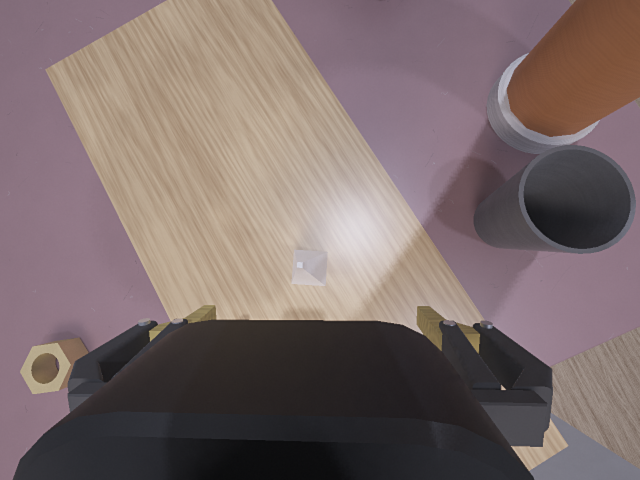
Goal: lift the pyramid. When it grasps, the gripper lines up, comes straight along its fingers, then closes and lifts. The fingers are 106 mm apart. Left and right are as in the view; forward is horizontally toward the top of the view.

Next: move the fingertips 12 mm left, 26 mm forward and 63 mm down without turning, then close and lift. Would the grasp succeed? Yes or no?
Yes

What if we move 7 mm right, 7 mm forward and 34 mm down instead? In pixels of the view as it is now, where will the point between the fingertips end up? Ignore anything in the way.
(329, 296)

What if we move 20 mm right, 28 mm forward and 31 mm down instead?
(348, 264)

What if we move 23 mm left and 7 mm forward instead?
(271, 300)

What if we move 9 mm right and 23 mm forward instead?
(331, 270)
